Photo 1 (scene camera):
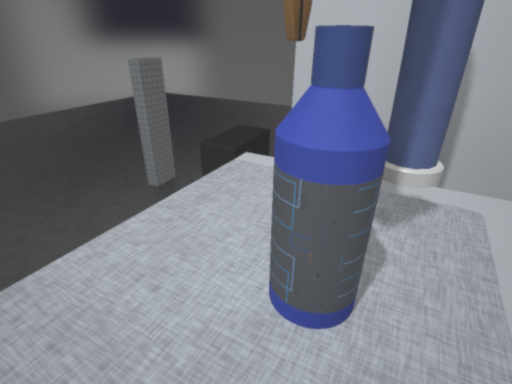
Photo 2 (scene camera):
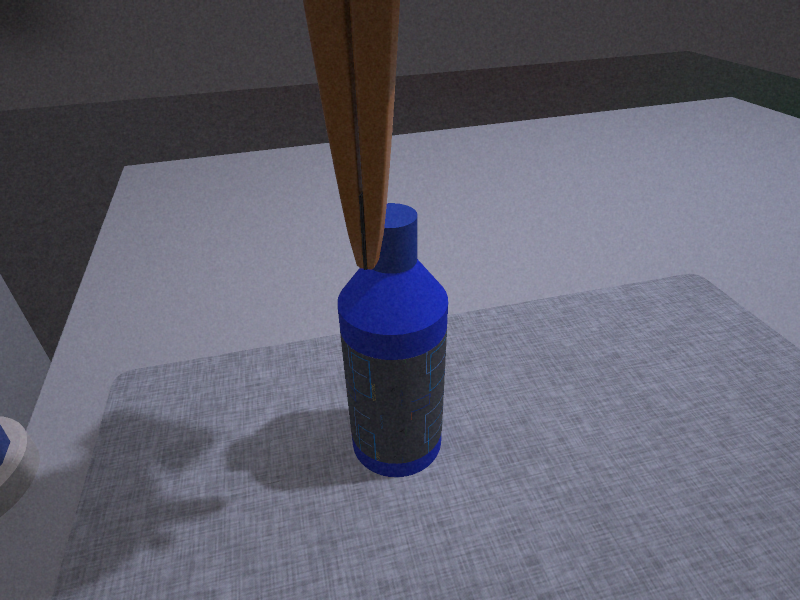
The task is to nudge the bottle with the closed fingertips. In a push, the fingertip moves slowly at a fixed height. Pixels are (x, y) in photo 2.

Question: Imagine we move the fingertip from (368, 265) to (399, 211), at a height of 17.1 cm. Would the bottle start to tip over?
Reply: Yes
